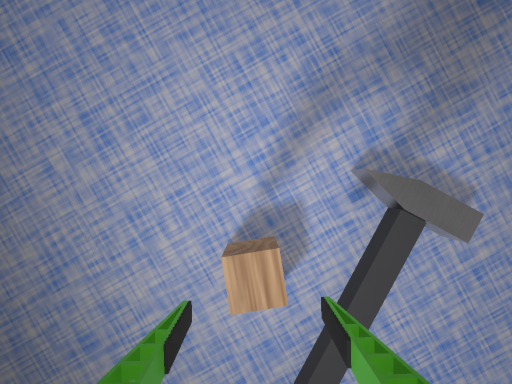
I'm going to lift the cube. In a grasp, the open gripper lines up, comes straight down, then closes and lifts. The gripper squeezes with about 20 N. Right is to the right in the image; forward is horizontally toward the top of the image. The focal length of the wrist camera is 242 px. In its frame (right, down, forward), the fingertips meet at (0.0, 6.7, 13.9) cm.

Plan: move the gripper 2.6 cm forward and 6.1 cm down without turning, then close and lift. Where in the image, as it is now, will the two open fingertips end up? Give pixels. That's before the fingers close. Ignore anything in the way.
(210, 241) and (300, 239)

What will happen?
It slips out as the fingers close.
